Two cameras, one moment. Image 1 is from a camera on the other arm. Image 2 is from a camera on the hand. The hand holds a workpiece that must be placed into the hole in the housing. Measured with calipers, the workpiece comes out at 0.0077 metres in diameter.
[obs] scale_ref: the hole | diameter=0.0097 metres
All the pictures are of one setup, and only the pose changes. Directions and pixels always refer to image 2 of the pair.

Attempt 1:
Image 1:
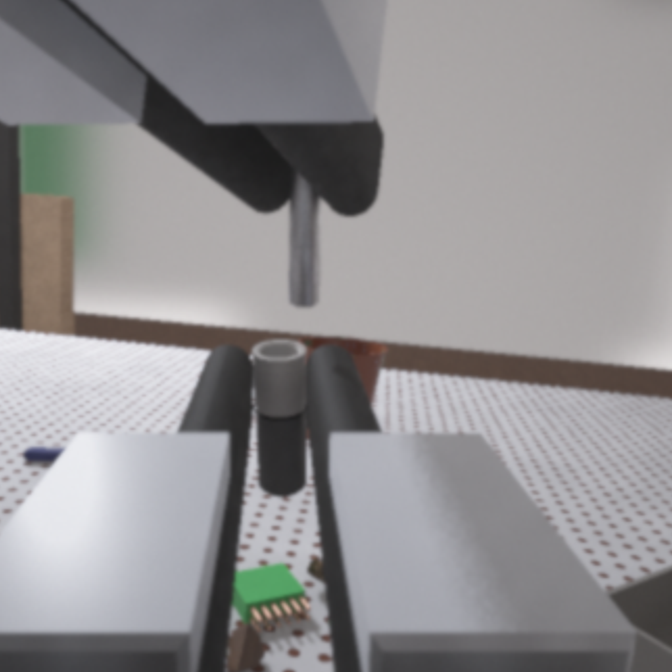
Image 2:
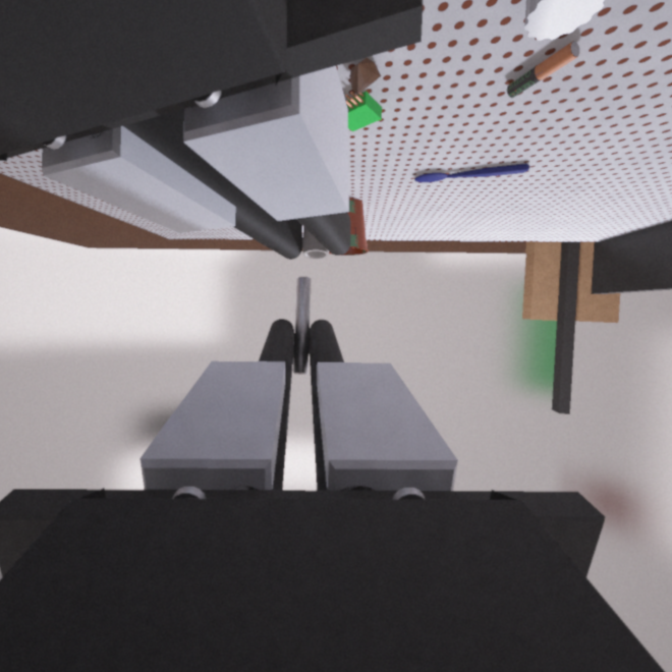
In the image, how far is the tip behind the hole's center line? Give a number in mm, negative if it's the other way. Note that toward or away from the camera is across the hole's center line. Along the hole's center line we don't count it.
1.9
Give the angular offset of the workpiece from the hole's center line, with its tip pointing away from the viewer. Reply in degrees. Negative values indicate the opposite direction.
0.0
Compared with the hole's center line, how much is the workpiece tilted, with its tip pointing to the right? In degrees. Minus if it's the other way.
1.5
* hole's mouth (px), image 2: (315, 254)
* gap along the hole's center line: 12.1 mm

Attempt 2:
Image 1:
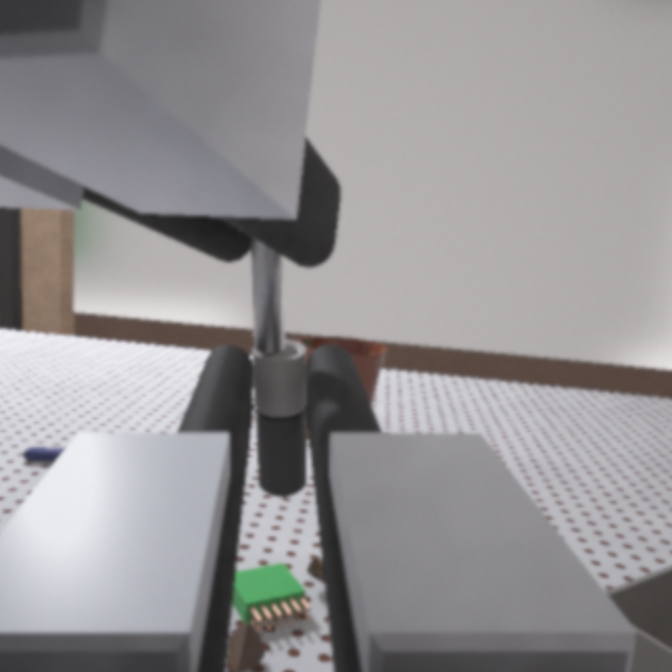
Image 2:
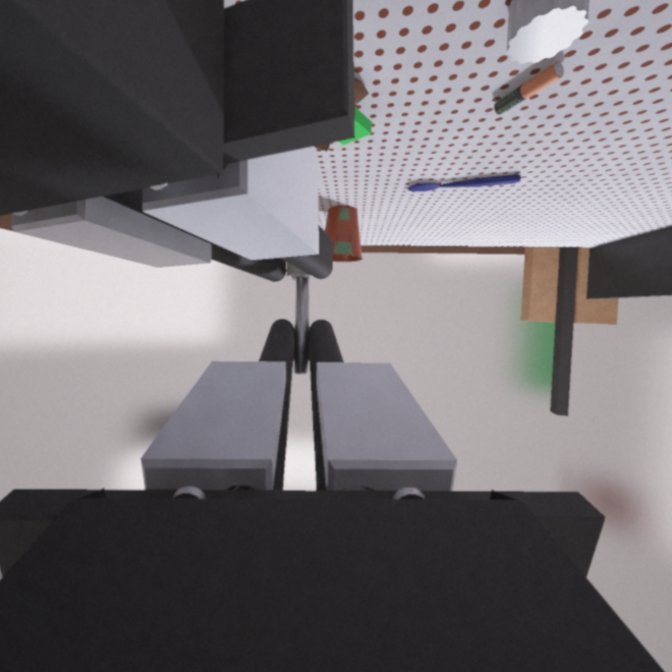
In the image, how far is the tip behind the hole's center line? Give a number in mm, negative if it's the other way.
-2.3
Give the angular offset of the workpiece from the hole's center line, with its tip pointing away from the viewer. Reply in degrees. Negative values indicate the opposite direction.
0.0
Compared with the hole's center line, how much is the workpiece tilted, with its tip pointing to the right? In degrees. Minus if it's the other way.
0.0
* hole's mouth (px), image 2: (299, 277)
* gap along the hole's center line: 0.7 mm
